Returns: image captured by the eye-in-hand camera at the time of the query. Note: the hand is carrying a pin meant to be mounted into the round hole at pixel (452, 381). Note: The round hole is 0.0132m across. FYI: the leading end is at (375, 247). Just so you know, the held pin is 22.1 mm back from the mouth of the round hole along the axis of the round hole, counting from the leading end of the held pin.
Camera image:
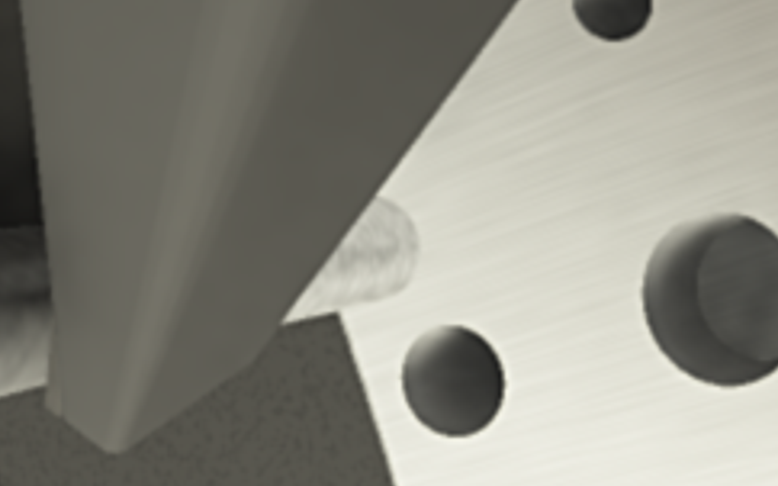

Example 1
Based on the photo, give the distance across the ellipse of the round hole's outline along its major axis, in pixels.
115 px
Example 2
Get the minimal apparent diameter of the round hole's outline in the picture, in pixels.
103 px
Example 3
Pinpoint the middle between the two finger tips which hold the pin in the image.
(61, 321)
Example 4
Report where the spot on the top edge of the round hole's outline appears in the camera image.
(443, 324)
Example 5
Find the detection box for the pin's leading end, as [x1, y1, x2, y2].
[334, 201, 417, 292]
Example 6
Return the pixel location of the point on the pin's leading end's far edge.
(336, 254)
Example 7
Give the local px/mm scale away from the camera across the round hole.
7.9
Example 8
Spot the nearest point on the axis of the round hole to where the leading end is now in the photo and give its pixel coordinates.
(377, 402)
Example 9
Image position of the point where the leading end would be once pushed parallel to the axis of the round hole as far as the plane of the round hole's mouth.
(451, 246)
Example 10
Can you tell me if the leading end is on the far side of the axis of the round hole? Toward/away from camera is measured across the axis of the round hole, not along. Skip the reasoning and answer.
no
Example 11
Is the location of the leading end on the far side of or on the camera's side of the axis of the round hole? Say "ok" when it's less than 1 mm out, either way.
camera's side
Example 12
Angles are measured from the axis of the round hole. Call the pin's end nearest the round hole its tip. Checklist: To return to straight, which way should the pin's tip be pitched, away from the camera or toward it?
The tip should be pitched 2° away from the camera.
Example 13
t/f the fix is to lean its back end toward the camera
true
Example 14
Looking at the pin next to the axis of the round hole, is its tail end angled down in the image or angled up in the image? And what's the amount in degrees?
down, 3°
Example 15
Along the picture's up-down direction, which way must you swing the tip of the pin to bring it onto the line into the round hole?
Downward
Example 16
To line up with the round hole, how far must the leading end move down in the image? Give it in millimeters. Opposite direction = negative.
15.3
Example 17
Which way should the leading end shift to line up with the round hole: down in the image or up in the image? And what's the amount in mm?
down, 15.3 mm
